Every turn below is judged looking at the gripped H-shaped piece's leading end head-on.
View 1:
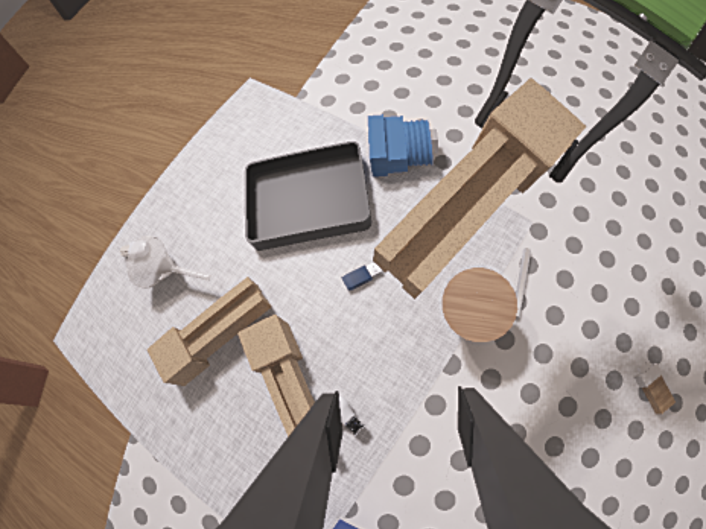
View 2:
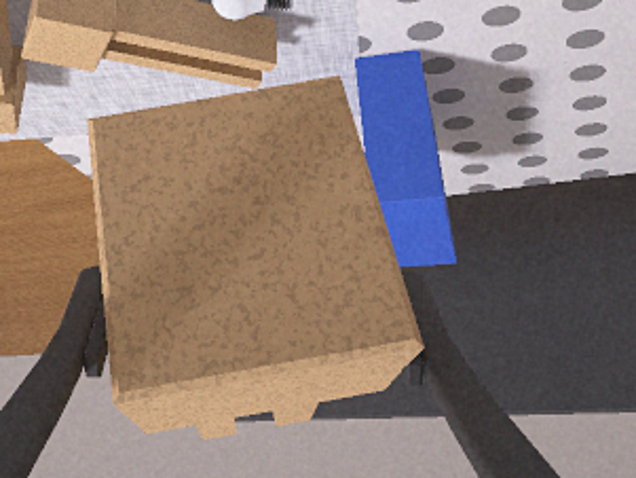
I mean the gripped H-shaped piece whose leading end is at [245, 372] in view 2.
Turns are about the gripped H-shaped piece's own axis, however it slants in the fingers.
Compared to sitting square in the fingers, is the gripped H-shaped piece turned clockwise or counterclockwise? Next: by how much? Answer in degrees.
clockwise, 11°
